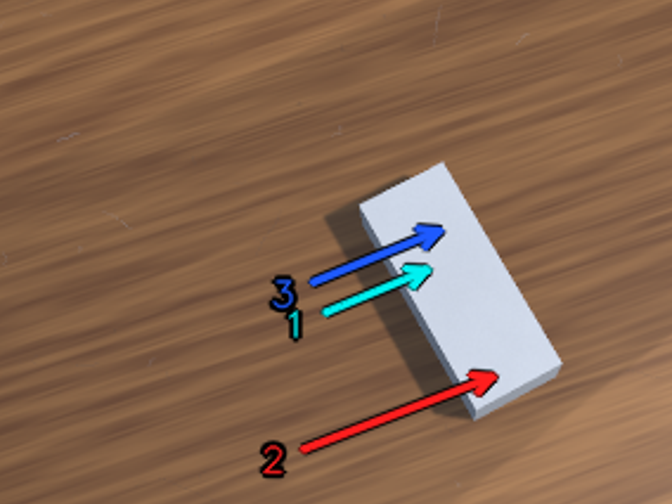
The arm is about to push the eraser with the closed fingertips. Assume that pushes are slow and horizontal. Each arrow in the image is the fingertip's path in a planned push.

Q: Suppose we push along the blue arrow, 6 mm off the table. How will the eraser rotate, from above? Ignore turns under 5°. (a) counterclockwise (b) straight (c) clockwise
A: c

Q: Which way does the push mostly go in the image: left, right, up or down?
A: right
